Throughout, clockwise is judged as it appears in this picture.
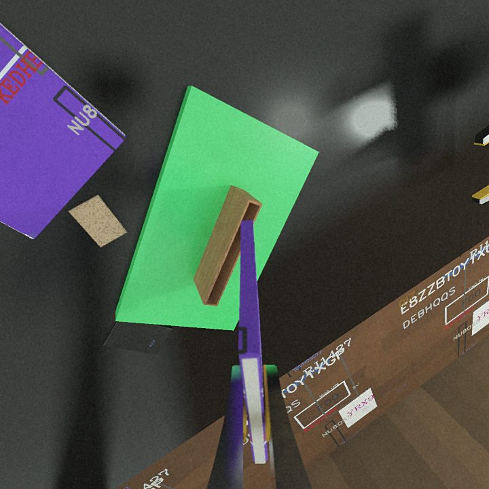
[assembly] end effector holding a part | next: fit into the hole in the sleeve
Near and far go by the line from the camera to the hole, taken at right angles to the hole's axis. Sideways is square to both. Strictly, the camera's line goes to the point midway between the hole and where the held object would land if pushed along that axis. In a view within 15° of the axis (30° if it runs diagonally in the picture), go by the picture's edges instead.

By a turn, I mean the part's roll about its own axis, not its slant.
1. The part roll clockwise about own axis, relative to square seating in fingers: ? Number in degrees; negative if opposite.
-5

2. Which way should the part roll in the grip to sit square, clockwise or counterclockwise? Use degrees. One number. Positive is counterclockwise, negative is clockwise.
-5

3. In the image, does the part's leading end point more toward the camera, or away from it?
Away
